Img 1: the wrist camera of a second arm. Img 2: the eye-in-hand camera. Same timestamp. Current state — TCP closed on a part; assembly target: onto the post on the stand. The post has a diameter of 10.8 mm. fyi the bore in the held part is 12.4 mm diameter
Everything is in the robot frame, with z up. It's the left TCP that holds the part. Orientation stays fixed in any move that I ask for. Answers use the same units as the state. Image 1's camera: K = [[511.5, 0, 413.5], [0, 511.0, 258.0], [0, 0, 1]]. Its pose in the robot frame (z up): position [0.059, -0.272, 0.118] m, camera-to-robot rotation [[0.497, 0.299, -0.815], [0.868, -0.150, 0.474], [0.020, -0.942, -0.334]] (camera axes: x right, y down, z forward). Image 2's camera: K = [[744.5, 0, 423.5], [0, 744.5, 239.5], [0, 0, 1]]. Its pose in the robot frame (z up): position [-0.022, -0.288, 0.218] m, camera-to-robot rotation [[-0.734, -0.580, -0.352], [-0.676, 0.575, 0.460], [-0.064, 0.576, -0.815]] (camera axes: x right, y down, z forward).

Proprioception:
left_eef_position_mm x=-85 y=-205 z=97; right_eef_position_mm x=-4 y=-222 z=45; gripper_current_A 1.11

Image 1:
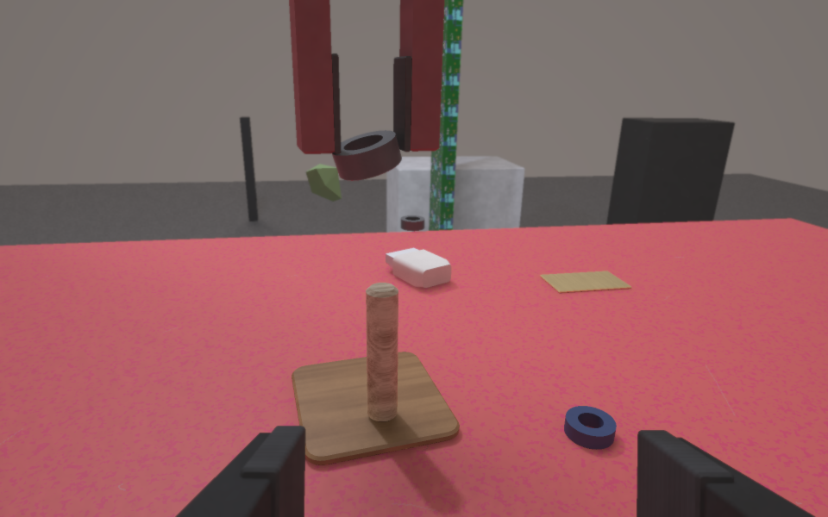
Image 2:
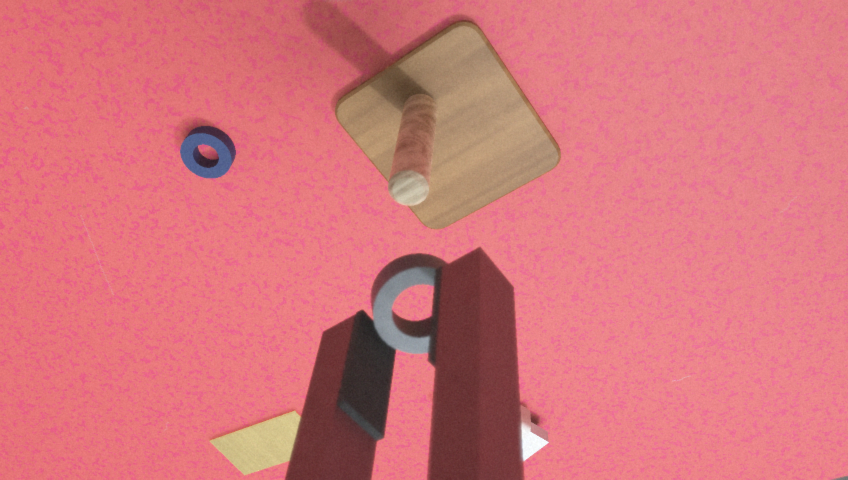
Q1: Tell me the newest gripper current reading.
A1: 1.11 A
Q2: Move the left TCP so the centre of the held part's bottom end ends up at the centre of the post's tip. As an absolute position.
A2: x=-79 y=-204 z=59
